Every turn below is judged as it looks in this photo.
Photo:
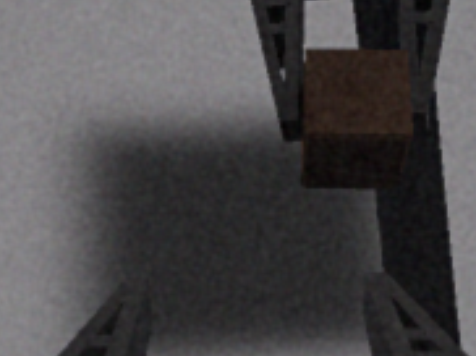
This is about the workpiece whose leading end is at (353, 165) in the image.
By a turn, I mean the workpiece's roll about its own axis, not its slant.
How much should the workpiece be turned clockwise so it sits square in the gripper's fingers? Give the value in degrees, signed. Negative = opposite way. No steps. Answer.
-7.8
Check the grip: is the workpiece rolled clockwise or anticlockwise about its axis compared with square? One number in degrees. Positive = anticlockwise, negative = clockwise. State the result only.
-7.8
